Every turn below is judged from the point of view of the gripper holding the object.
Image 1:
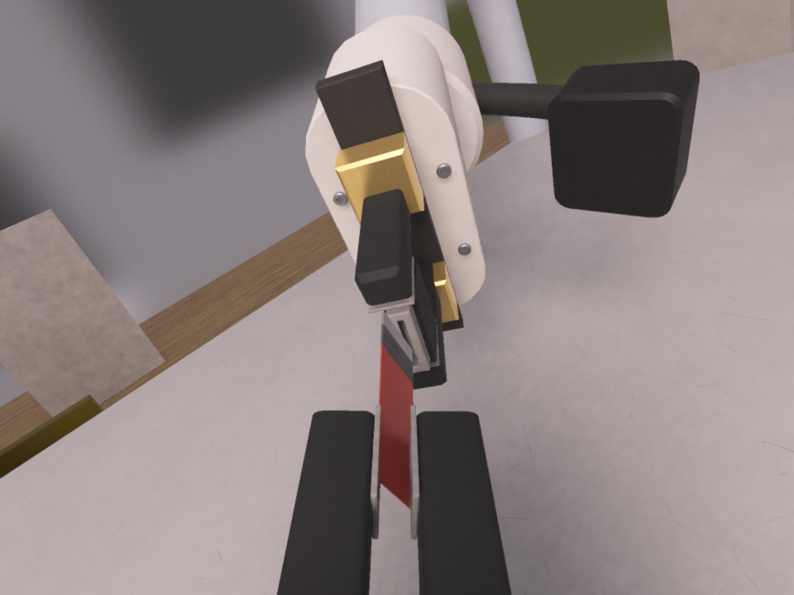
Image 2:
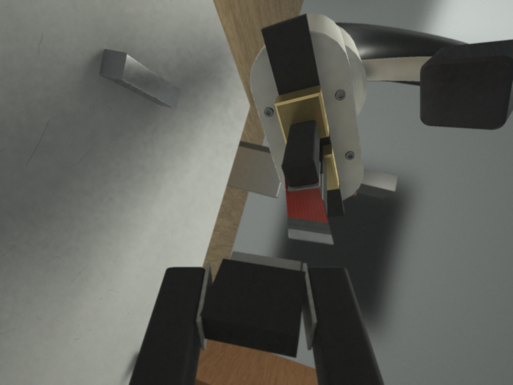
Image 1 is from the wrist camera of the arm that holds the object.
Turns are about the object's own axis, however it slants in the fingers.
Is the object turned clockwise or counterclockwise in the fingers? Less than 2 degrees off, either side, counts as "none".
counterclockwise
